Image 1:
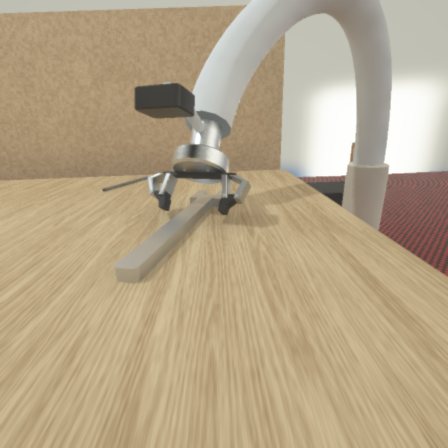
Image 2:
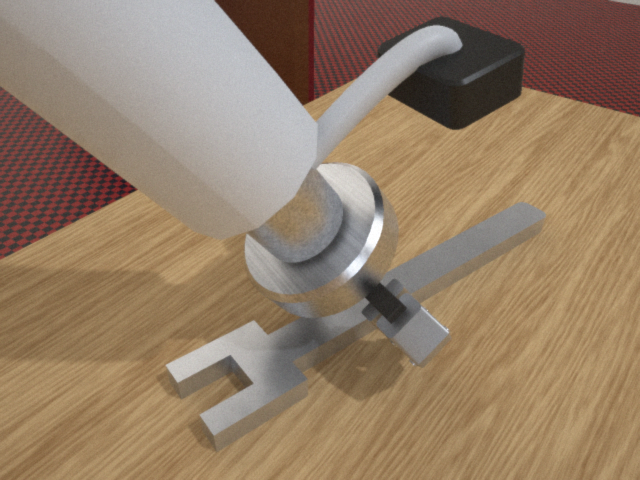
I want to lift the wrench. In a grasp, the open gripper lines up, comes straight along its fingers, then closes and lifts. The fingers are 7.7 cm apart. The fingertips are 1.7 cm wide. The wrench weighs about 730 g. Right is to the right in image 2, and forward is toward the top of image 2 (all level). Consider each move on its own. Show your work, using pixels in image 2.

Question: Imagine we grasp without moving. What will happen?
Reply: Open fingertips: [335, 255] and [415, 332]
Their height above the table: 1.4 cm
Way in: clear.
The fingers overlap it by 0.5 cm from their tips.
Width at the pads: 2.2 cm
Once gripped, the pads press on it about 5° from head-on.
Weight: about 730 g
Center of mass: [380, 300]
The pads can hold that.
Answer: It's held firmly, and lifts cleanly.

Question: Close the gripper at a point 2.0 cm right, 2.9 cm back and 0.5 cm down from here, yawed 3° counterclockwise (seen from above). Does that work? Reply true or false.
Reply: Open fingertips: [367, 293] and [465, 379]
Their height above the table: 0.9 cm
Way in: a finger hits the wrench at [348, 295].
Answer: false

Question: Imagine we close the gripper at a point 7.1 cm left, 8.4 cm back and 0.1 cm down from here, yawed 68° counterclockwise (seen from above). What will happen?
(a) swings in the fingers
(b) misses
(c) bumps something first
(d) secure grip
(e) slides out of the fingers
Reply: Open fingertips: [145, 427] and [313, 402]
Their height above the table: 1.3 cm
Way in: clear.
The fingers overlap it by 0.5 cm from their tips.
They meet a corner or a slope.
That's too steep for friction to hold.
Answer: e

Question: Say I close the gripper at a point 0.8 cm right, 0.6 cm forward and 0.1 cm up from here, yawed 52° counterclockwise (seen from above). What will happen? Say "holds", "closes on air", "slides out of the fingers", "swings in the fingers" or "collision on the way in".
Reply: Open fingertips: [319, 278] and [450, 288]
Their height above the table: 1.4 cm
Way in: clear.
The fingers overlap it by 0.5 cm from their tips.
They meet a corner or a slope.
That's too steep for friction to hold.
Answer: slides out of the fingers
